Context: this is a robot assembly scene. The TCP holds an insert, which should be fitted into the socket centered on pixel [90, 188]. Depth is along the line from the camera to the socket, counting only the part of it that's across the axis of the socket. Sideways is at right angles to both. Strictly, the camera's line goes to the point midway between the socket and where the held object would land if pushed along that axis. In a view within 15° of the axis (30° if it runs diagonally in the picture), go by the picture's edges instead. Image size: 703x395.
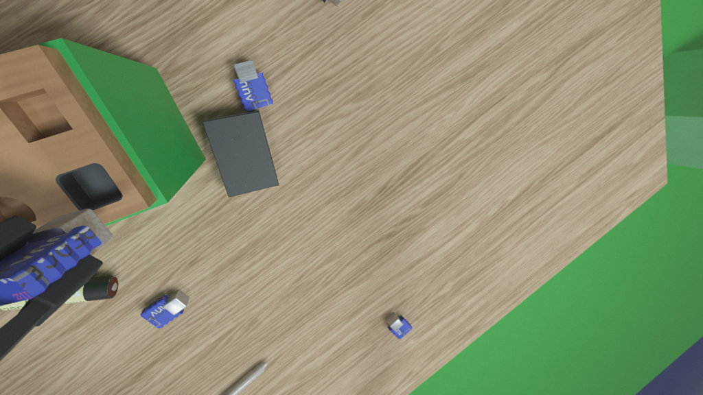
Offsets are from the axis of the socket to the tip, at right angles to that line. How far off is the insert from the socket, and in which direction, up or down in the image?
11 mm down
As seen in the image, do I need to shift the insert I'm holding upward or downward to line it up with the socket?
upward
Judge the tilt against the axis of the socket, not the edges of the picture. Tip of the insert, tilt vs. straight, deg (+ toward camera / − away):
18°
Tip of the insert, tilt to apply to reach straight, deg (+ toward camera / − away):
-18°
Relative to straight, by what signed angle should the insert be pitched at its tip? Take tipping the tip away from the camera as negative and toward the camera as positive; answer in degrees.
-18°
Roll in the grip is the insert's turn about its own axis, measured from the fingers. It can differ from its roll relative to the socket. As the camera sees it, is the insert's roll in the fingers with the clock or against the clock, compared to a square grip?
with the clock
